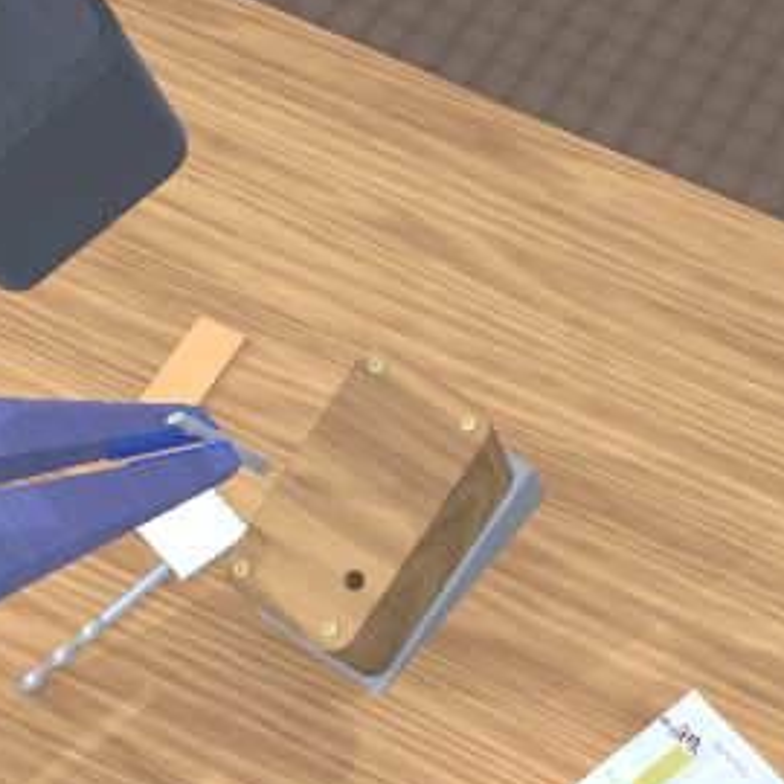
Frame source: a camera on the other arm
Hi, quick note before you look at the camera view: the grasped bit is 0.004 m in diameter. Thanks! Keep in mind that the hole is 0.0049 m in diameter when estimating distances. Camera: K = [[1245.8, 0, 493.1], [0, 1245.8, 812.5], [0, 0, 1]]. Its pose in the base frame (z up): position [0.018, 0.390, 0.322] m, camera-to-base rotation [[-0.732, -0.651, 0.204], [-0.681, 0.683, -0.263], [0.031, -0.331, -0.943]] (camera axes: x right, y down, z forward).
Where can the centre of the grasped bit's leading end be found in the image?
(263, 467)
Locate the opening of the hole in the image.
(354, 579)
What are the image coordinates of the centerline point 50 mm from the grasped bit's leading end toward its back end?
(180, 421)
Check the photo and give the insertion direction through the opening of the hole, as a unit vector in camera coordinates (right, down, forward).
[0.17, 0.06, 0.98]
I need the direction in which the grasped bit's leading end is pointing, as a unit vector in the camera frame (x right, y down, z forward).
[0.15, -0.09, 0.98]
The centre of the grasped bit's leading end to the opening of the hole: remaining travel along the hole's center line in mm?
7.4 mm
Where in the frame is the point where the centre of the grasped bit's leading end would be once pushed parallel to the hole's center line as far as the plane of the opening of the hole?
(274, 477)
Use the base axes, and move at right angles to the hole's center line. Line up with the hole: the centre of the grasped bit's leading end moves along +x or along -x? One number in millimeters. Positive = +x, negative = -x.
-32.9
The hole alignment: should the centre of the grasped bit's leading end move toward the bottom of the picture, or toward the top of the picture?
Down
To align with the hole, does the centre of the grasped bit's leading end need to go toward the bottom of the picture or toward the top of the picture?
Down
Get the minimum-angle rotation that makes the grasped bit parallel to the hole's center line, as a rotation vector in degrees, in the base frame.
[6, 6, -2]
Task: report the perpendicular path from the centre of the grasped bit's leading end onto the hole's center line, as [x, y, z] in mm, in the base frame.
[-32.9, 5.5, -3.4]
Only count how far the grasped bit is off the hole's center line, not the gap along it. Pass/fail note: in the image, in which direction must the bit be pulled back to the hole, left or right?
Right
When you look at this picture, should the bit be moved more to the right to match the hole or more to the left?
right
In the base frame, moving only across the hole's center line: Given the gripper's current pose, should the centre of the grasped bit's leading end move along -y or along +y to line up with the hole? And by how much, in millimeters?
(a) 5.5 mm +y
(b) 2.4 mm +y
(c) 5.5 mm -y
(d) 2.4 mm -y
a
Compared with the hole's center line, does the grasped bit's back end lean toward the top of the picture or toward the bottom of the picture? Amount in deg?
Down, 8 degrees
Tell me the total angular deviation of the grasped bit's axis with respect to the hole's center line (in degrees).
8 degrees
